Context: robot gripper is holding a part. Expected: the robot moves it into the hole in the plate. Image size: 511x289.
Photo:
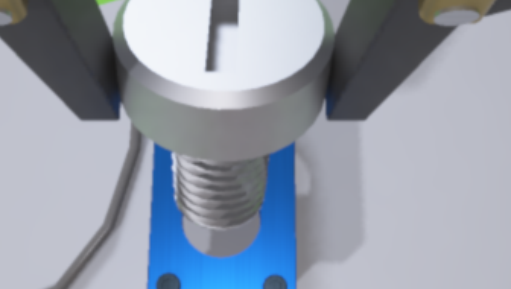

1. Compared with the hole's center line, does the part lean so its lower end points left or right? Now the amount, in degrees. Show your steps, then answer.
Lower end at (219, 194)
30 mm back along its center line: (222, 99)
If it were straight, that would be at (217, 161)
The difference has a component of 3.9 px right
At about 5.42 px/mm, that's 3.9 / 5.42 = 0.7 mm
Its back end leans asin(0.7 / 30) = 1° that way, so its lower end points left
Final answer: left, 1°
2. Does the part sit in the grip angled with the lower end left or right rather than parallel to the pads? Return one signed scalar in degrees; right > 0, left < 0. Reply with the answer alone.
-1
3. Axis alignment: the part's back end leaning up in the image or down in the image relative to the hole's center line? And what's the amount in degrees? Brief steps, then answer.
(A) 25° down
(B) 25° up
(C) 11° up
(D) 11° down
Lower end at (219, 194)
30 mm back along its center line: (222, 99)
If it were straight, that would be at (217, 161)
The difference has a component of 65.7 px up in the image
At about 5.2 px/mm, that's 65.7 / 5.2 = 12.6 mm
Its back end leans asin(12.6 / 30) = 25° that way, so its lower end points down in the image
Final answer: B
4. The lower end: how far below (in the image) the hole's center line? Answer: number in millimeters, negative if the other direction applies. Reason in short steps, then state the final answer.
Lower end at (219, 194), hole at (221, 217)
Gap along the axis ≈ 30.1 mm
Pushed straight in, it lands at (221, 218)
Its miss has a component of 0.8 px down in the image
Scale that way ≈ 3.9 px/mm
Offset = 0.8 / 3.9 = 0.2 mm
Final answer: 0.2
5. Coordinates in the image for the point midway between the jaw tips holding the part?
(223, 88)
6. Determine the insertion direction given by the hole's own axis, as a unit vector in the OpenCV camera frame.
[0.01, 0.32, 0.95]
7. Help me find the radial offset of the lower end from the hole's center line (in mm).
0.2 mm
